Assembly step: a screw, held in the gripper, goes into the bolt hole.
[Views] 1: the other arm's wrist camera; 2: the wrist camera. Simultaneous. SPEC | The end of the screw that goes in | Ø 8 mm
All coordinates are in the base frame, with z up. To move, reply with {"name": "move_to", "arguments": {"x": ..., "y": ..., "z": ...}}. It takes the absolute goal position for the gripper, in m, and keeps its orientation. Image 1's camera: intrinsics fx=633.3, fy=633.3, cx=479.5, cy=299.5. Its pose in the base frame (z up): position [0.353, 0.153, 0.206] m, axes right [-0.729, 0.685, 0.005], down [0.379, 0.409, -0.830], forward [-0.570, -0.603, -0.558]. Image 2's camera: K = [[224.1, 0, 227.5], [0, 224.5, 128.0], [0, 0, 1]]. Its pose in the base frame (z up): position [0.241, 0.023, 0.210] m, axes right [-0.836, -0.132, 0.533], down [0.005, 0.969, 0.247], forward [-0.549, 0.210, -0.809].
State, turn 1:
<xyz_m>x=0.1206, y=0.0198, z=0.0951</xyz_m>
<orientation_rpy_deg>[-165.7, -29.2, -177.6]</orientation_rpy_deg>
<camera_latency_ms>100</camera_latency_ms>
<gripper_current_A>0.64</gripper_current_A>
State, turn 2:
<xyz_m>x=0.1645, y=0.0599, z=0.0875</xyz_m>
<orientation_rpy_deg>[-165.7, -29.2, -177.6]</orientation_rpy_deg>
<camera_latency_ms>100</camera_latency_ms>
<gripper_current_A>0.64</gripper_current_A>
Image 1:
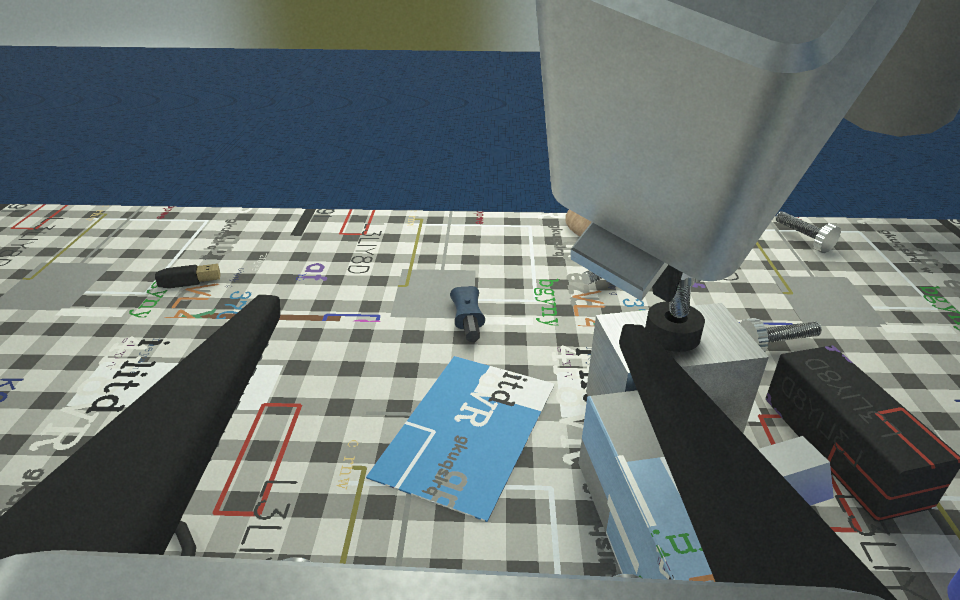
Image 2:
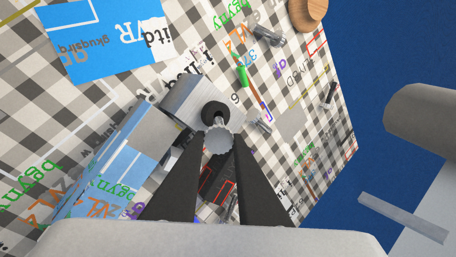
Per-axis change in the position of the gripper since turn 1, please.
x=0.0439, y=0.0401, z=-0.0076
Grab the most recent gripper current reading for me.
0.64 A
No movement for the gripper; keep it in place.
{"name": "move_to", "arguments": {"x": 0.1645, "y": 0.0599, "z": 0.0875}}
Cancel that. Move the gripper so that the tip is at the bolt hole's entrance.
{"name": "move_to", "arguments": {"x": 0.1612, "y": 0.0576, "z": 0.0811}}
